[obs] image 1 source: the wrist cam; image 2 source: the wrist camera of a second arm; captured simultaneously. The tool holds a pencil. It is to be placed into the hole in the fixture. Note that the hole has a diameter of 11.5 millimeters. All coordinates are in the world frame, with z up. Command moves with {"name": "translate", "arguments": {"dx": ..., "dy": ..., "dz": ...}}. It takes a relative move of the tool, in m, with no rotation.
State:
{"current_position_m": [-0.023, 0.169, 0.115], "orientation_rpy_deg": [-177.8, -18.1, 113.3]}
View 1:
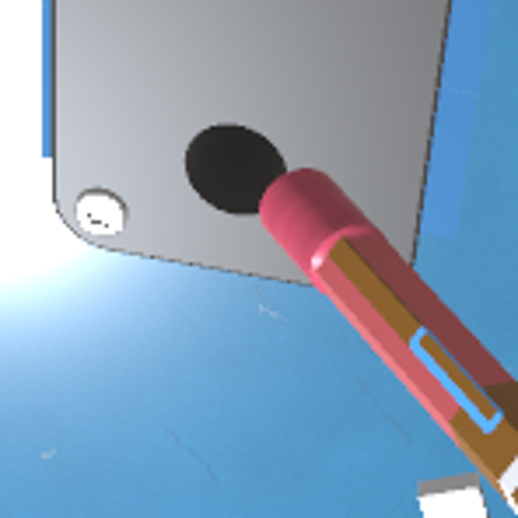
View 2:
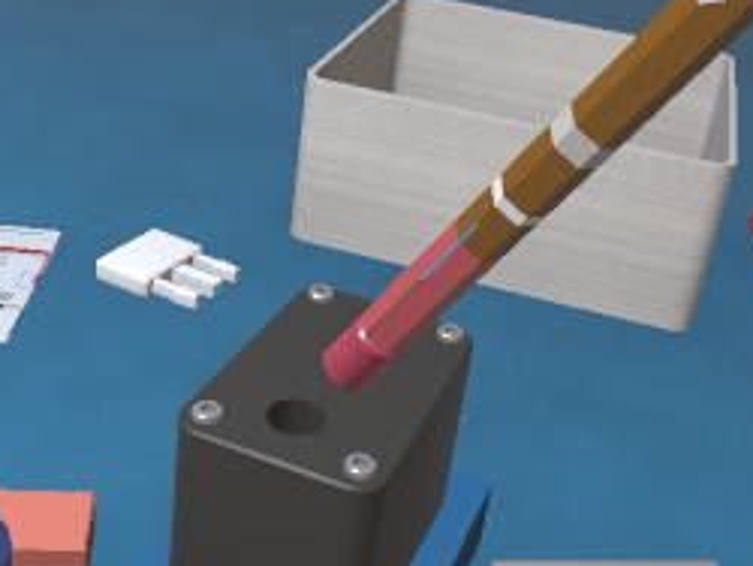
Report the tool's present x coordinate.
-0.023
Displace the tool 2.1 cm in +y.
{"name": "translate", "arguments": {"dx": 0.000, "dy": 0.021, "dz": 0.000}}
